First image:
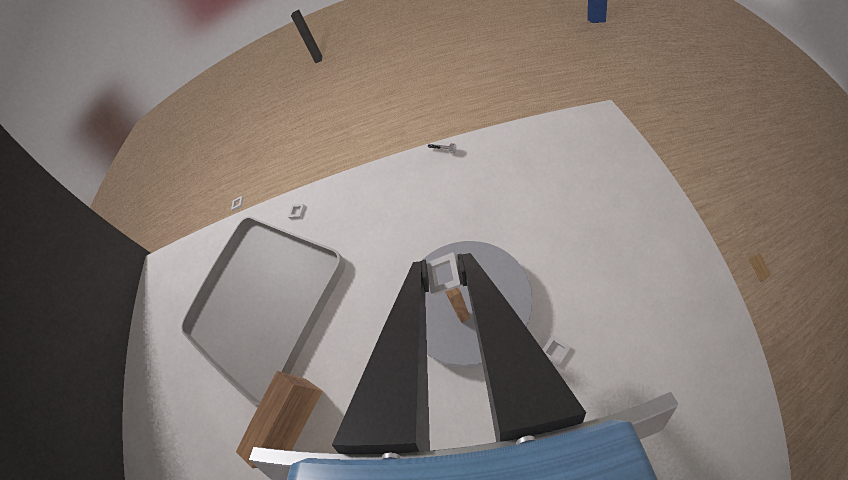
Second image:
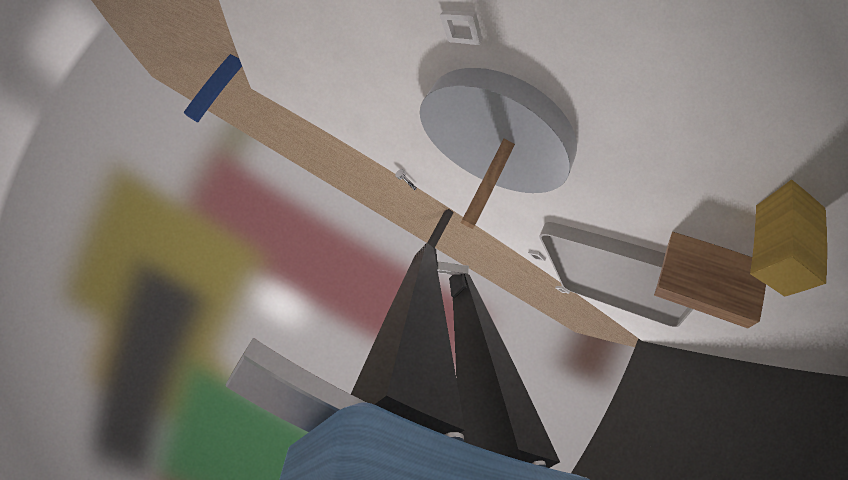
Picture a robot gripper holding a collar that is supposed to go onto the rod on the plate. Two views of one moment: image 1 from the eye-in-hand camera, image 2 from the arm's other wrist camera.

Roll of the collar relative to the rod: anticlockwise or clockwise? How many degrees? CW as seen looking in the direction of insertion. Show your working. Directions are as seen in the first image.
Across its leading end, its midline runs from [443, 259] to [449, 290]
Matched to the rod, that would run from [438, 262] to [454, 287]
So it's rolled about 22° clockwise
Answer: Clockwise, 22 degrees
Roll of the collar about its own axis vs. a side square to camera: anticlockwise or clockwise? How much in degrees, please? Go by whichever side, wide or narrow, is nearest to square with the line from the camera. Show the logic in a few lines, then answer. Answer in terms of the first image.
Across its leading end, its midline runs from [443, 259] to [449, 290]
Square to the camera, that would run from [451, 258] to [440, 290]
So it's rolled about 35° anticlockwise
Answer: Anticlockwise, 35 degrees
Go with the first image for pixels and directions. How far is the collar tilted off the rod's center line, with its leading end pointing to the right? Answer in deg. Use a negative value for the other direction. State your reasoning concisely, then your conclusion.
Leading end at [446, 274]
10 mm back along its center line: [436, 271]
If it were straight, that would be at [442, 266]
The difference has a component of 7.4 px to the left
At about 1.93 px/mm, that's 7.4 / 1.93 = 3.8 mm
Its tail end leans asin(3.8 / 10) = 22° that way, so its leading end points to the right
Answer: 22
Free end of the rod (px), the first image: [452, 290]
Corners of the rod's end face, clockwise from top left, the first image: [443, 288], [454, 281], [460, 291], [449, 298]
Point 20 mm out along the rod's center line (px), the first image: [446, 277]
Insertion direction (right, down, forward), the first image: [0.23, 0.49, 0.84]
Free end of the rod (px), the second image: [467, 224]
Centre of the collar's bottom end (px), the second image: [446, 264]
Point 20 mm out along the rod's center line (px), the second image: [451, 255]
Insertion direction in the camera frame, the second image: [0.47, -0.86, 0.19]
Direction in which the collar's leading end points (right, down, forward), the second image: [0.09, -0.98, 0.19]
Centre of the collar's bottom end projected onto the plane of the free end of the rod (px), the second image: [467, 223]
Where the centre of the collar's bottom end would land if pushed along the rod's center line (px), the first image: [453, 291]
